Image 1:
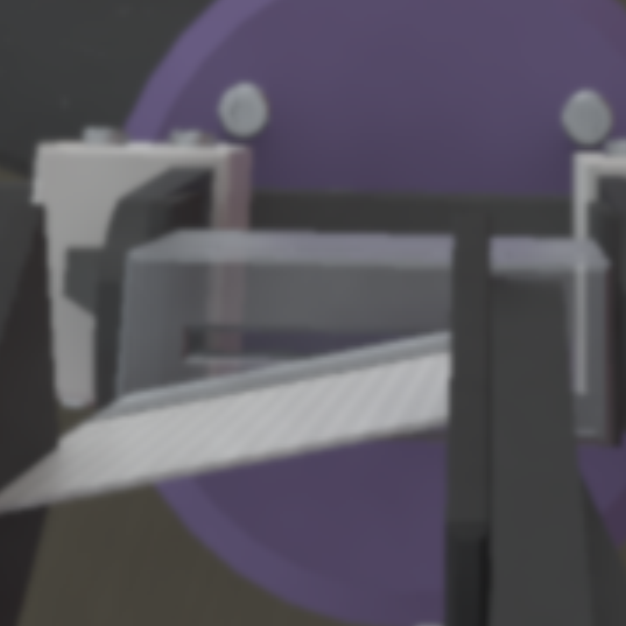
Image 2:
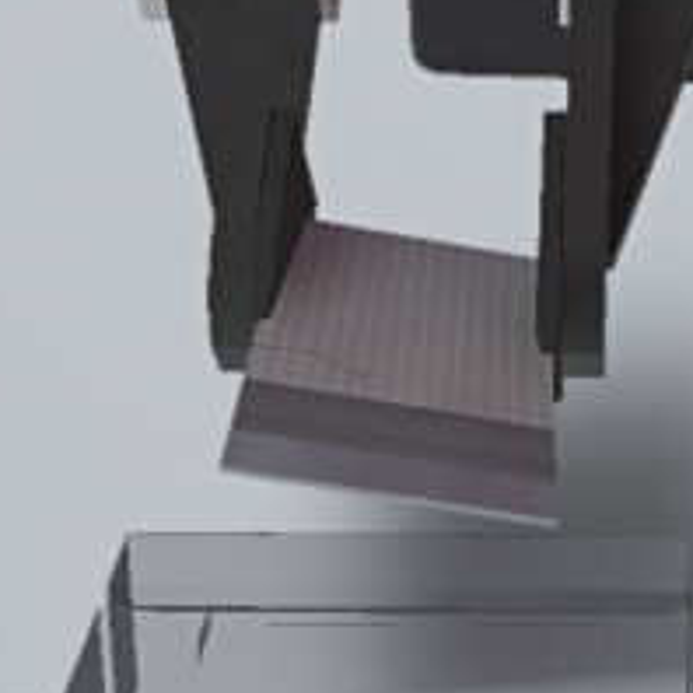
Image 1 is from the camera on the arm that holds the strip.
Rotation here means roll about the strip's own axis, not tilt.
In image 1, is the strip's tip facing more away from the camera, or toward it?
away
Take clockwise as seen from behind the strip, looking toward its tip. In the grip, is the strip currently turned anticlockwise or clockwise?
anticlockwise
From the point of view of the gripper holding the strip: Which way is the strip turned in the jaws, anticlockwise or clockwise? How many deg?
anticlockwise, 12°
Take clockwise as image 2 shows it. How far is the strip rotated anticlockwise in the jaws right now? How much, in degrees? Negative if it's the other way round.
-12
